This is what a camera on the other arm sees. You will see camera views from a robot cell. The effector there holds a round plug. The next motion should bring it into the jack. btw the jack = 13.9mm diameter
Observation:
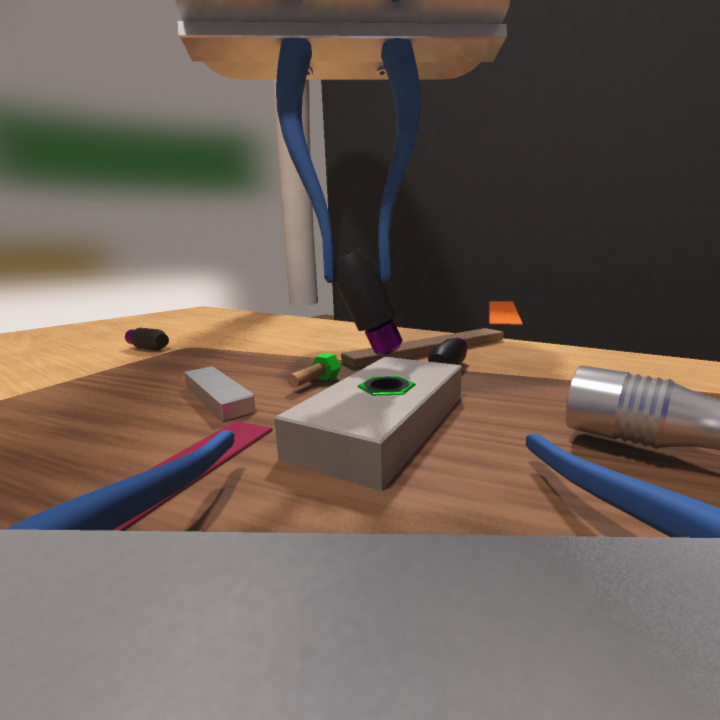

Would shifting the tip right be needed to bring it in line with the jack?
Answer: No

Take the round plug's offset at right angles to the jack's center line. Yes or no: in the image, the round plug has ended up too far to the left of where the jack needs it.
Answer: No

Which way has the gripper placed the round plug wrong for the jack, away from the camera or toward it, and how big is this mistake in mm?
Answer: Away from the camera, 7.2 mm.

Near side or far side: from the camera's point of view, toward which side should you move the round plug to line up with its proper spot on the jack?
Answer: Near side

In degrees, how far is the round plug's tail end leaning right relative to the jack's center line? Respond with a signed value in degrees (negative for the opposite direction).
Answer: -23

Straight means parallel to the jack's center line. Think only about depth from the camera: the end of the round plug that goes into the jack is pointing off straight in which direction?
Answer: Away from the camera

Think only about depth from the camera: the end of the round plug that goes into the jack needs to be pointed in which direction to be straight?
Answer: Toward the camera

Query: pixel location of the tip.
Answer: (390, 350)

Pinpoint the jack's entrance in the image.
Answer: (386, 383)

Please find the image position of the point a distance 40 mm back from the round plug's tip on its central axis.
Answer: (350, 264)

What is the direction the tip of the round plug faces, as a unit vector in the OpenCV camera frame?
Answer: [0.42, 0.86, 0.27]

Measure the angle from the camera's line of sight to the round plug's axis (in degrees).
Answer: 74°

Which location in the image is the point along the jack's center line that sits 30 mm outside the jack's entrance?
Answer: (385, 313)

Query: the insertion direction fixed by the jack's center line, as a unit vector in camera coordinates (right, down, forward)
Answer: [0.04, 0.96, 0.27]

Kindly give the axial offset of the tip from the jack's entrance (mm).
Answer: 12.9 mm

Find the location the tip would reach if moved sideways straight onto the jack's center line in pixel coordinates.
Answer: (386, 354)

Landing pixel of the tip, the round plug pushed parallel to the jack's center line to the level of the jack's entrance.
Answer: (390, 378)
